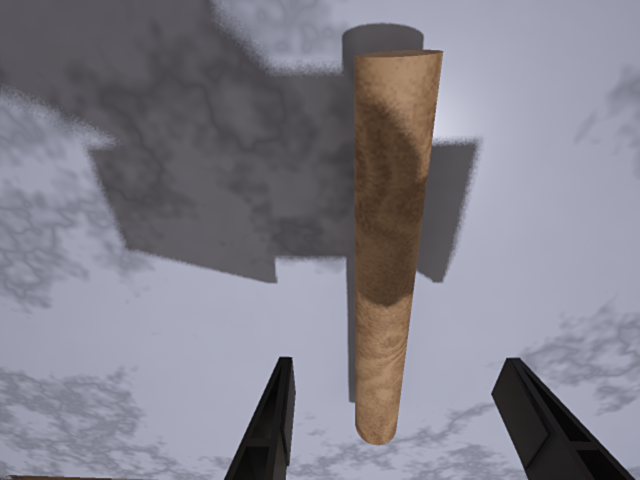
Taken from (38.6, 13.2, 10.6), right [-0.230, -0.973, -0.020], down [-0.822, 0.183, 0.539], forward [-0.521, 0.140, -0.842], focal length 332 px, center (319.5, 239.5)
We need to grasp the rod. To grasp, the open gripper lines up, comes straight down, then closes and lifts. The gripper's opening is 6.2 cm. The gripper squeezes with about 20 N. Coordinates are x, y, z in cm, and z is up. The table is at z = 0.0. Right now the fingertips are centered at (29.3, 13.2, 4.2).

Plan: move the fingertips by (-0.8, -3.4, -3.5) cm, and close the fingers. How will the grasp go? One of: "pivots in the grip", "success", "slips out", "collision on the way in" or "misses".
collision on the way in

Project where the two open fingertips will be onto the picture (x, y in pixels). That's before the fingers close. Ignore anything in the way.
(388, 297) and (548, 297)

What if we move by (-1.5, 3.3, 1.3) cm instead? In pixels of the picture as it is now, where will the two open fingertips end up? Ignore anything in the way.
(201, 456) and (401, 458)

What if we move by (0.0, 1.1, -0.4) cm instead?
(263, 368) and (456, 369)

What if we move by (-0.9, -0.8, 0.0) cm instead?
(326, 389) and (522, 390)

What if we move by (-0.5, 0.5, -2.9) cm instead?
(292, 319) and (452, 319)

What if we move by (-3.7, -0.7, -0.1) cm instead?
(339, 432) and (511, 434)

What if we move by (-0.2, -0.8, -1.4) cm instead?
(323, 339) and (505, 339)
